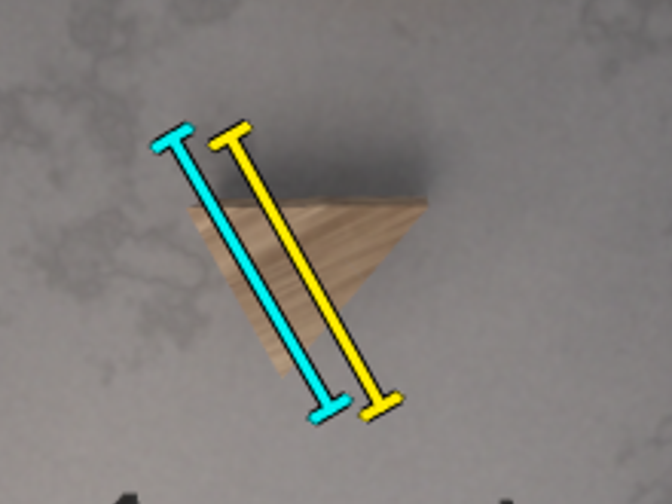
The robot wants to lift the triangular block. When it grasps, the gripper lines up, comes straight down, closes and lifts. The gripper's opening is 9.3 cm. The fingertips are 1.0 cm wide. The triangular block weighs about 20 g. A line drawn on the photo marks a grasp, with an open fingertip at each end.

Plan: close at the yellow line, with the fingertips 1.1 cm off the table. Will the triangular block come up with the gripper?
Yes
